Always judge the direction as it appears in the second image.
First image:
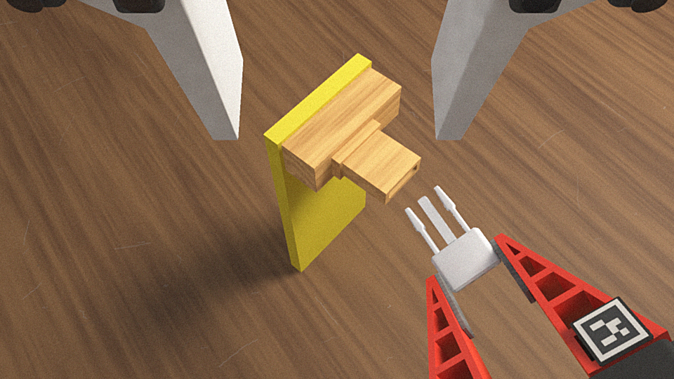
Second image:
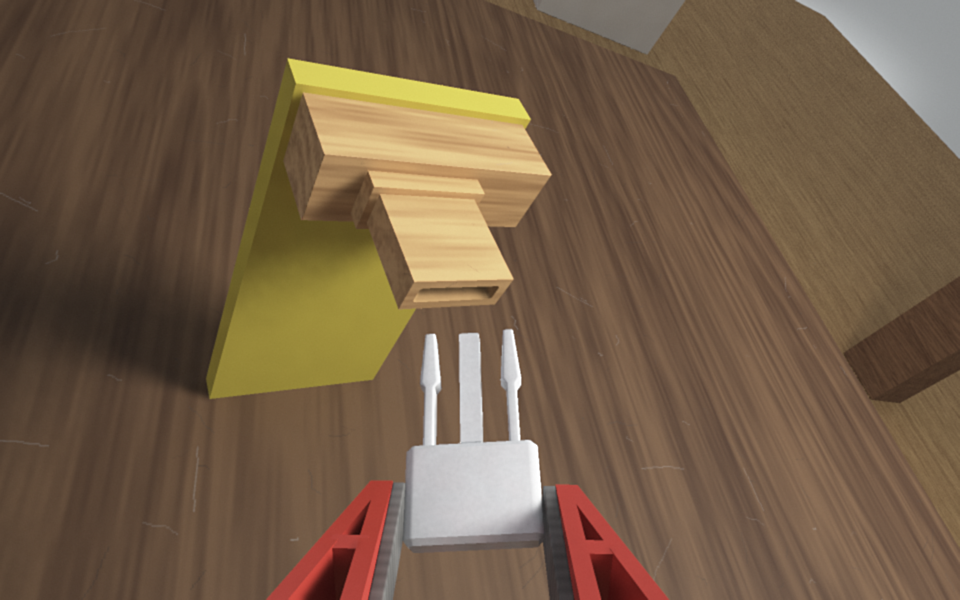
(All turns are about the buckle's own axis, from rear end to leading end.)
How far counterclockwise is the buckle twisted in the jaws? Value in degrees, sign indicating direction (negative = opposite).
4.6
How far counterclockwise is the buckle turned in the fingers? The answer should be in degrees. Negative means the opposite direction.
4.6
